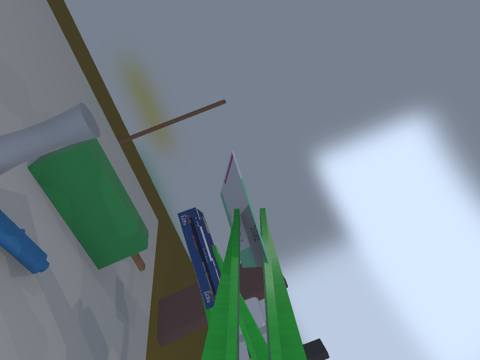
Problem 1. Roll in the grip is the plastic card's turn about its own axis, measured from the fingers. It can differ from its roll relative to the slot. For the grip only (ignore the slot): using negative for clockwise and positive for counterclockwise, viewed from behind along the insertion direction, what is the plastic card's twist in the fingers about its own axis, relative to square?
17°

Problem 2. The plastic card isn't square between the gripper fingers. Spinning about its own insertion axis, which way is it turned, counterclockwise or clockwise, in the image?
counterclockwise

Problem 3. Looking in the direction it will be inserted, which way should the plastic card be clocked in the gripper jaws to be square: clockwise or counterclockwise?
Clockwise

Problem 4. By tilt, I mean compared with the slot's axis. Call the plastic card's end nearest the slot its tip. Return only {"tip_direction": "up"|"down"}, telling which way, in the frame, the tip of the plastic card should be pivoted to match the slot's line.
{"tip_direction": "up"}

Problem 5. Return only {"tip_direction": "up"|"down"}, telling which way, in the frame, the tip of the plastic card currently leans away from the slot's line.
{"tip_direction": "down"}

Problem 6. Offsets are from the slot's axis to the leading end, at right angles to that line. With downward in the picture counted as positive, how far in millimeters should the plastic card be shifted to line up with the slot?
+18 mm

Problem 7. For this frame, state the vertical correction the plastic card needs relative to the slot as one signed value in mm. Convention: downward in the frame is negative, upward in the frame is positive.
-18 mm

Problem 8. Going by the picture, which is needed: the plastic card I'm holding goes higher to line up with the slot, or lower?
lower

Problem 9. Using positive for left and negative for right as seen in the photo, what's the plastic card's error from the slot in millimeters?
-21 mm

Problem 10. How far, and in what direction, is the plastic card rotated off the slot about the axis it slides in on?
2 degrees clockwise

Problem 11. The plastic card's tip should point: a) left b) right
b
